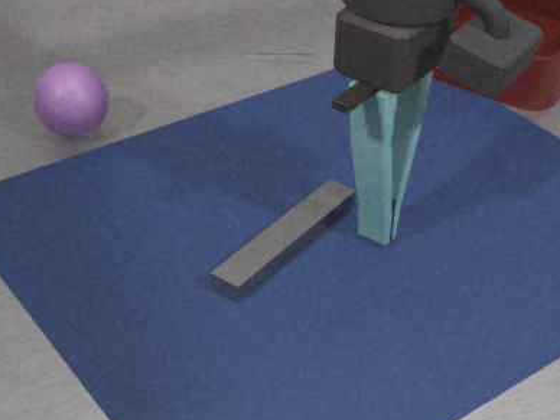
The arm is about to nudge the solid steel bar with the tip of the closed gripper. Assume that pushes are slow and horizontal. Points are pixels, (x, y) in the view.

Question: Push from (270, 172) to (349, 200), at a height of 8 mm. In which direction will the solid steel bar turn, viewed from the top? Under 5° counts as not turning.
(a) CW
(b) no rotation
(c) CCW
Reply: a
